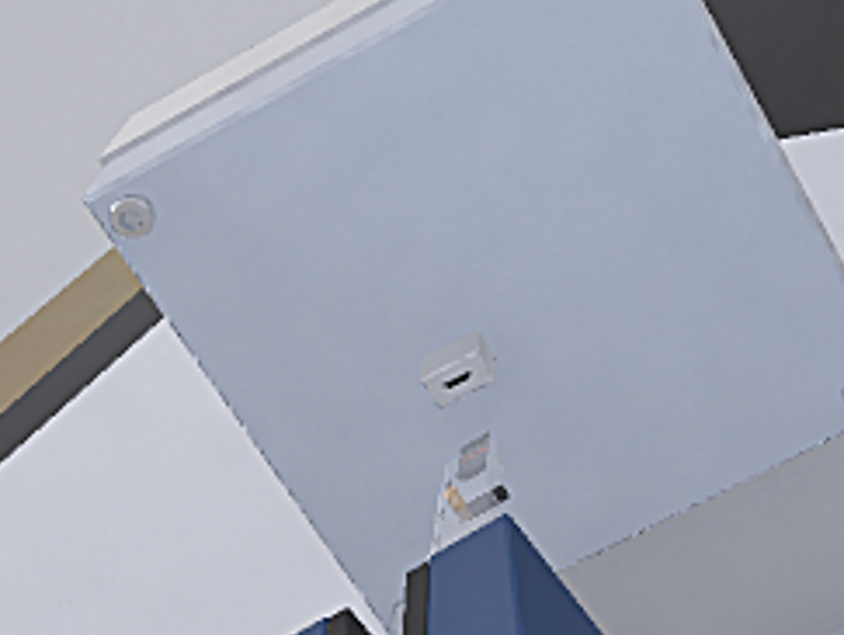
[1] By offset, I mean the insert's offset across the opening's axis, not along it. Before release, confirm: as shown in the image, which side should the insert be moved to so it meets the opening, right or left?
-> Left
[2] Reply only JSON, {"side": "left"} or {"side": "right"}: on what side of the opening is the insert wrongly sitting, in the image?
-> {"side": "right"}
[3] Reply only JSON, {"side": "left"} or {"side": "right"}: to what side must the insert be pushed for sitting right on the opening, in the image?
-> {"side": "left"}
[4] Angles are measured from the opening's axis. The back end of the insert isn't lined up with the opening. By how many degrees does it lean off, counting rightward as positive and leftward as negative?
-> -3°
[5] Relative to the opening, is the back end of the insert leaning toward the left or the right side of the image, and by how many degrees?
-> Toward the left side, 3 degrees
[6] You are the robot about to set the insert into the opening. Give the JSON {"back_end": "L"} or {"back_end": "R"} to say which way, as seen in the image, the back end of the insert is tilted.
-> {"back_end": "L"}
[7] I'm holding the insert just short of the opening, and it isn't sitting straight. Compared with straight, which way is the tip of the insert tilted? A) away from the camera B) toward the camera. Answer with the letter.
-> A
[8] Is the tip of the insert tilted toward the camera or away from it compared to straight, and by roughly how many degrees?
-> Away from the camera, 7°
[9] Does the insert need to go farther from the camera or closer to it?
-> Closer to the camera, by 2.4 mm.
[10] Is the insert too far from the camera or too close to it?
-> Too far from the camera, by 2.4 mm.
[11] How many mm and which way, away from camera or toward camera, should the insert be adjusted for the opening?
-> 2.4 mm toward the camera.
